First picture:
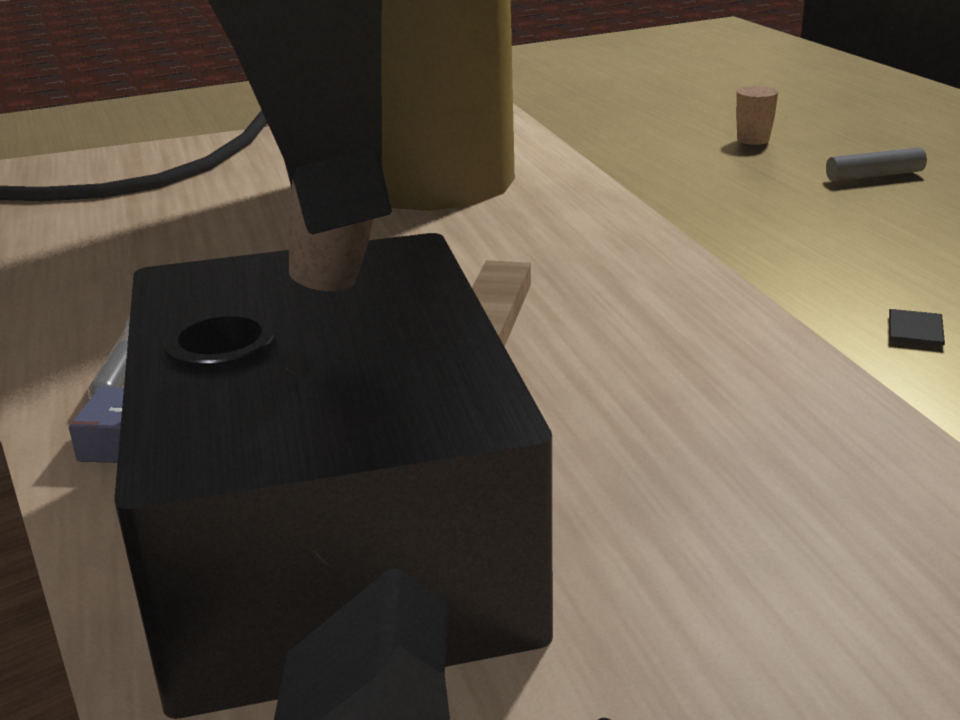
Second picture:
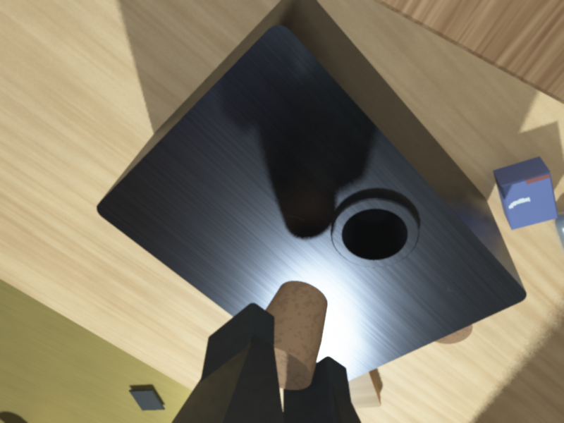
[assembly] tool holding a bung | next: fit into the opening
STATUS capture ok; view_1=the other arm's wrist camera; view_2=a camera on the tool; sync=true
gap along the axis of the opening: 13 mm
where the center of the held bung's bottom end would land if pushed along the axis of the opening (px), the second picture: (306, 269)
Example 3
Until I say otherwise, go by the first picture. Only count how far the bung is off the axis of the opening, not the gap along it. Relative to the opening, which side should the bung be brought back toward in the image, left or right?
Left
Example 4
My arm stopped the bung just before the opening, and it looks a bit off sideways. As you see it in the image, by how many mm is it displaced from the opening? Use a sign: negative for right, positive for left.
-25 mm
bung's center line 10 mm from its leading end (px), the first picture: (328, 235)
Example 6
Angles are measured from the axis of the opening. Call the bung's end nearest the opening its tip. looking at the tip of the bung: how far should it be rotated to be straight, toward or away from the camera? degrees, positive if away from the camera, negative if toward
-4°
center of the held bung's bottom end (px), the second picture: (303, 298)
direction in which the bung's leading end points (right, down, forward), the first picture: [-0.21, 0.85, 0.48]
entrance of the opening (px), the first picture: (220, 334)
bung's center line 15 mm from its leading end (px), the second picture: (286, 340)
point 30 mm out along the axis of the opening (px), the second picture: (379, 311)
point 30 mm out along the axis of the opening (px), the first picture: (200, 212)
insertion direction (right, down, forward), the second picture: [0.12, -0.57, 0.81]
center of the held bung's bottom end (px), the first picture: (322, 275)
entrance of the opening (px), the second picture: (374, 235)
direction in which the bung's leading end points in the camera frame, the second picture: [0.33, -0.63, 0.70]
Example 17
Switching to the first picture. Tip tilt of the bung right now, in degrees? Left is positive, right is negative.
+13°
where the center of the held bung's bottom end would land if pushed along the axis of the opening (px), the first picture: (327, 325)
